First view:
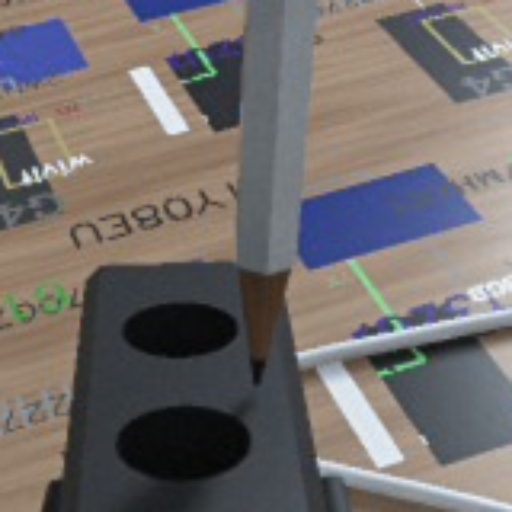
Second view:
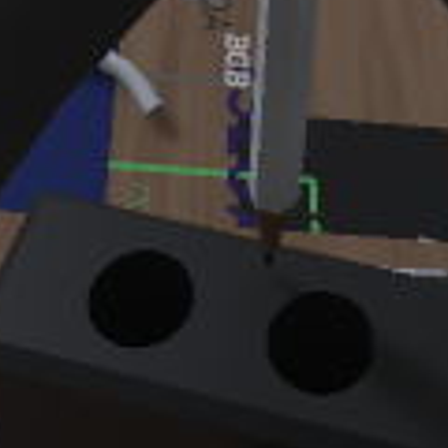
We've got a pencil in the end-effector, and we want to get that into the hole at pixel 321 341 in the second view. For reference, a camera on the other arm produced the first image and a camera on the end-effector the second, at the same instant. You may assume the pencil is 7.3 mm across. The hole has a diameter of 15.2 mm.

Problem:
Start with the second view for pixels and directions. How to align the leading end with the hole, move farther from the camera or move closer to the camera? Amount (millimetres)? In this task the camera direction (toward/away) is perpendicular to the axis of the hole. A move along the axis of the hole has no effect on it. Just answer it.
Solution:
closer, 11.0 mm
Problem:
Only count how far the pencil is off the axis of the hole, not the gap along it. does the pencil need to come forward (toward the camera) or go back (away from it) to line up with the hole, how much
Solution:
forward, 11.0 mm
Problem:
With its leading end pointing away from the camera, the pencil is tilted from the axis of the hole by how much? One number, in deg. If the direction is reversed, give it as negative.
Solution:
-1
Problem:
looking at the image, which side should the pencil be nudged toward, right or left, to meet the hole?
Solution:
right
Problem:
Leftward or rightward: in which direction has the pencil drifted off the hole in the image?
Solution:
Leftward
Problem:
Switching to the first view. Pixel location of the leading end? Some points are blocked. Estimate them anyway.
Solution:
(256, 384)
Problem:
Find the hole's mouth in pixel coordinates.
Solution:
(183, 441)
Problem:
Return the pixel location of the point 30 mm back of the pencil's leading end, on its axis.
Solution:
(272, 128)
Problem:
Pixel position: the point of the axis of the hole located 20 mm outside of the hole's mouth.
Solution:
(178, 273)
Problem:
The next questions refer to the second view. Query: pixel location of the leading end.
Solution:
(268, 264)
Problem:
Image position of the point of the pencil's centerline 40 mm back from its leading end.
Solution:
(283, 69)
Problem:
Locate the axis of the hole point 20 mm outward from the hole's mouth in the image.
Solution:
(323, 252)
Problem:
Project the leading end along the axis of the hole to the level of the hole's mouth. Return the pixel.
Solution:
(268, 269)
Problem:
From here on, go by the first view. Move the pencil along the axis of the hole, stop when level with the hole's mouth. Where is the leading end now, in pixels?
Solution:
(256, 392)
